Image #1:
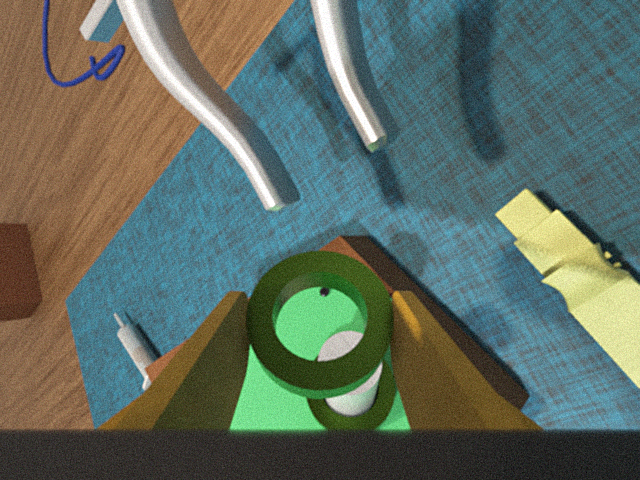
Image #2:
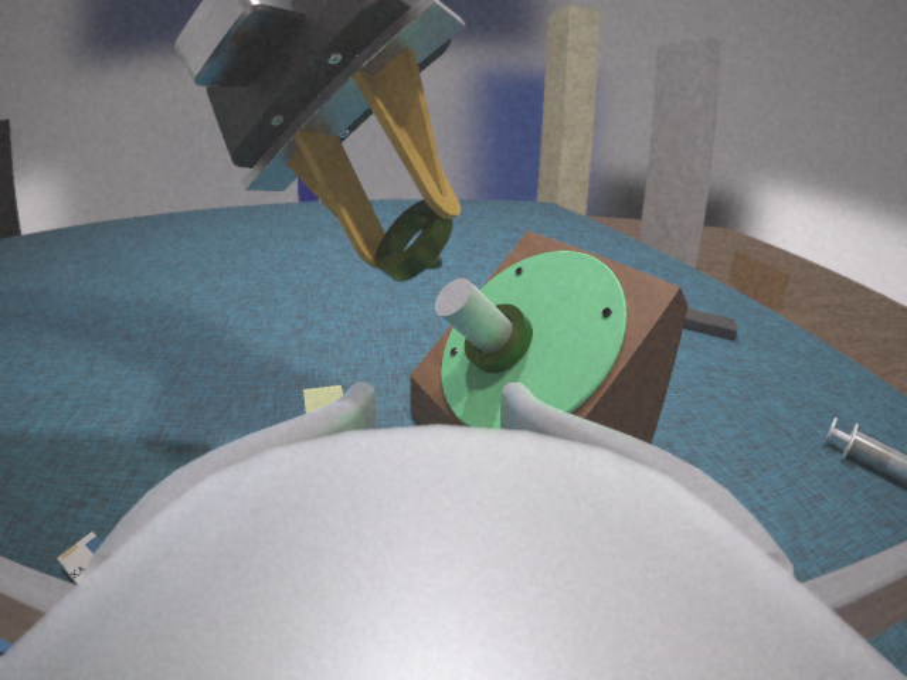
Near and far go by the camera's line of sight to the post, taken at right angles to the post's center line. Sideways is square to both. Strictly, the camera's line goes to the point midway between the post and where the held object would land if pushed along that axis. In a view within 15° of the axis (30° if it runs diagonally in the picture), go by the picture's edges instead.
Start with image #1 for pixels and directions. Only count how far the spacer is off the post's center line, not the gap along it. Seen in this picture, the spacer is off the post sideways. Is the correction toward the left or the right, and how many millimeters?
Toward the right, 6.7 mm

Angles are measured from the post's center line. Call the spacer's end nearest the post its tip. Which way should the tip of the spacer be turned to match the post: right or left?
Right

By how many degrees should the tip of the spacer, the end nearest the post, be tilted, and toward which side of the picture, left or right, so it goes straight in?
4° to the right

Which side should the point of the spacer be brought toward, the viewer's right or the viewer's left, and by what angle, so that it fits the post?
The viewer's right, 4°
